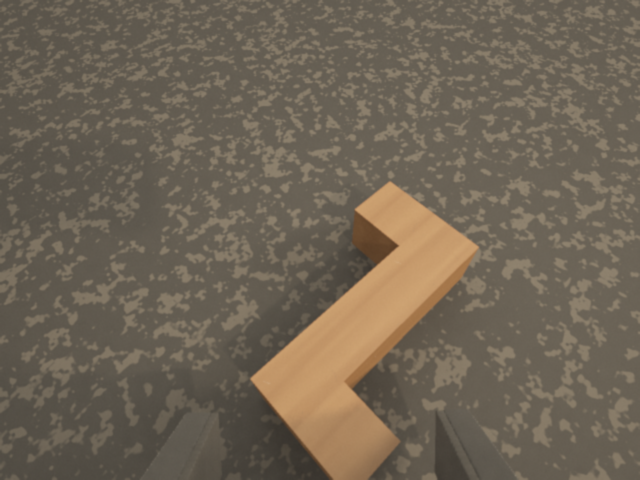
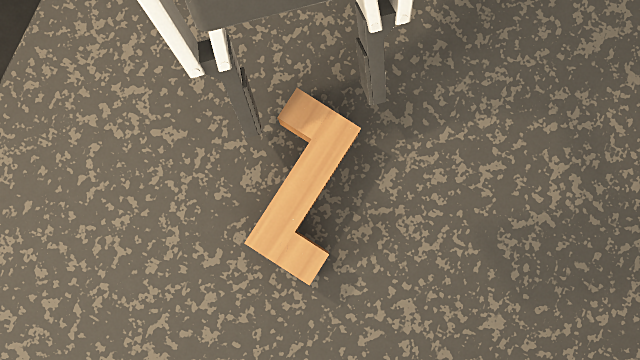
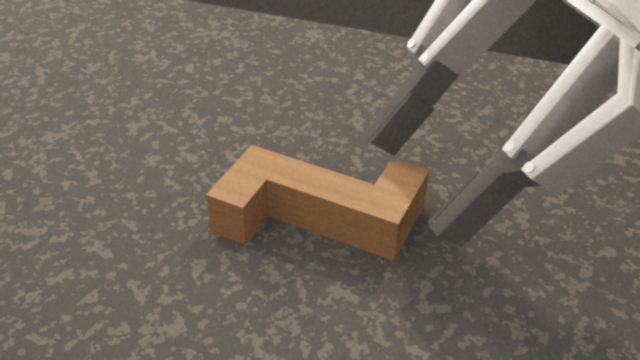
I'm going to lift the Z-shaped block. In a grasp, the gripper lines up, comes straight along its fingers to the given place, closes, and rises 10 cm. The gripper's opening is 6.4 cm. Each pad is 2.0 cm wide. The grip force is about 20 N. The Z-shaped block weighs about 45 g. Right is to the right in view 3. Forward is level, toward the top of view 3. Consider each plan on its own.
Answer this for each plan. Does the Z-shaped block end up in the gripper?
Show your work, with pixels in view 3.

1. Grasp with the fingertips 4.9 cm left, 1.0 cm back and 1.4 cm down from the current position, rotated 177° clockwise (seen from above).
Open fingertips: [289, 182] and [340, 263]
Their height above the table: 0.9 cm
Way in: a finger hits the Z-shaped block at [235, 163].
Answer: No

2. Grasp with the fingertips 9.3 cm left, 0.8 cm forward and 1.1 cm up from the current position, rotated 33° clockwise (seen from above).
Open fingertips: [206, 199] and [244, 121]
Their height above the table: 3.5 cm
Way in: clear.
Between the pads: nothing. They close 0.3 cm short of it.
Answer: No

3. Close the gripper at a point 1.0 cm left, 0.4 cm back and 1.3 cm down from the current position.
Open fingertips: [362, 172] and [416, 252]
Their height above the table: 1.1 cm
Way in: clear.
The fingers overlap it by 2.8 cm from their tips.
Width at the pads: 3.7 cm
Once gripped, the pads press on it head-on.
Weight: about 45 g
Center of mass: [320, 200]
The pads can hold that.
Answer: Yes
